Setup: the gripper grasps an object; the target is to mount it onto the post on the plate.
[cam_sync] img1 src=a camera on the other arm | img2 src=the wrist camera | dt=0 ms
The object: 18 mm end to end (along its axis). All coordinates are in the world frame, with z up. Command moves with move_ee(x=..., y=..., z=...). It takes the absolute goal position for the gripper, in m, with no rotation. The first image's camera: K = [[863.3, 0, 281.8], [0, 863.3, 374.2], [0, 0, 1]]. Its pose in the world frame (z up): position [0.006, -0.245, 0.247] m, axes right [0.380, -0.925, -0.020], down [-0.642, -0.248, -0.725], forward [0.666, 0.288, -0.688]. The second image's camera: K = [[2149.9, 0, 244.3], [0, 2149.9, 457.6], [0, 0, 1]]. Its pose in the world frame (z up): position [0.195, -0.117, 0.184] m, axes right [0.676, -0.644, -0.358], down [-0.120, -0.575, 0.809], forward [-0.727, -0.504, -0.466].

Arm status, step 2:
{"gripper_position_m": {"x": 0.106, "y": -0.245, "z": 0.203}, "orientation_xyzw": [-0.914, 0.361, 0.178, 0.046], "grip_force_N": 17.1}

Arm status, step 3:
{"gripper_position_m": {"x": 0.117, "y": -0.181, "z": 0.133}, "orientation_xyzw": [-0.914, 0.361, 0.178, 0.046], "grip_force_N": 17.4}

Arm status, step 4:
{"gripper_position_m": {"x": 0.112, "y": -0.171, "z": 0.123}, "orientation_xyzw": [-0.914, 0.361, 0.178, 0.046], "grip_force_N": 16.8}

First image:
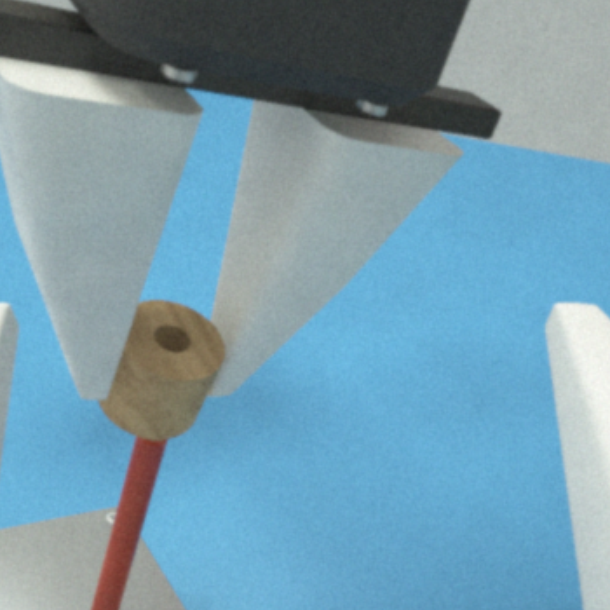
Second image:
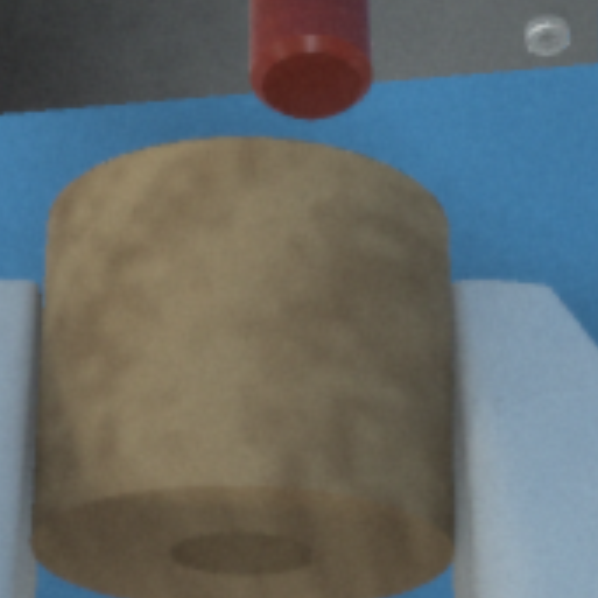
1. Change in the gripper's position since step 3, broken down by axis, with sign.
{"x": -0.005, "y": 0.010, "z": -0.010}
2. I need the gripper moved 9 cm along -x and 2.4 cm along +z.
move_ee(x=0.022, y=-0.171, z=0.147)
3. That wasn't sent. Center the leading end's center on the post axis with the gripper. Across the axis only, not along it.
move_ee(x=0.115, y=-0.173, z=0.122)
